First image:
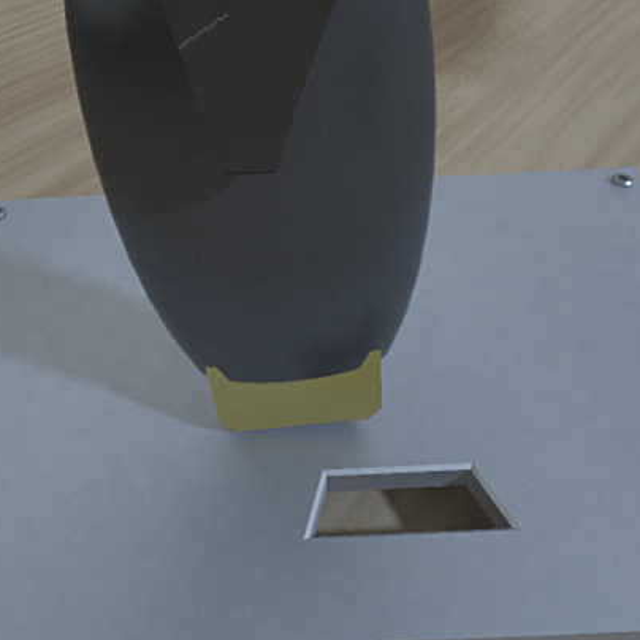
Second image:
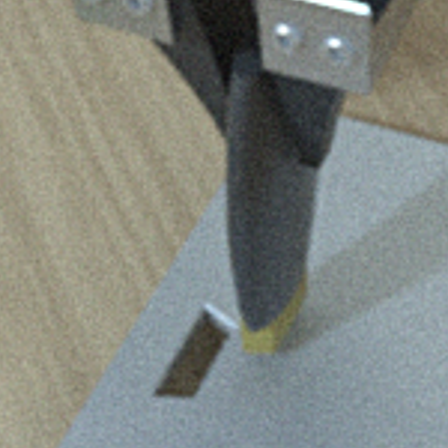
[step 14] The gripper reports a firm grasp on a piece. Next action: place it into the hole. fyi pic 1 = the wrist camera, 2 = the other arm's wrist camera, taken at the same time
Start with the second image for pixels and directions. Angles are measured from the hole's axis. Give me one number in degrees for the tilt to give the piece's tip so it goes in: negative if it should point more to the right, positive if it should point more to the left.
-2°
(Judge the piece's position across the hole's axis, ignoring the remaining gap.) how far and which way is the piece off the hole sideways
18 mm right
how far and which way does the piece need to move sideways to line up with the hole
18 mm left
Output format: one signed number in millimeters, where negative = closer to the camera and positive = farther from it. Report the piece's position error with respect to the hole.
4
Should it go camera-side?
Yes.
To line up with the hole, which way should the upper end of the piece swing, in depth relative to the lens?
Toward the lens
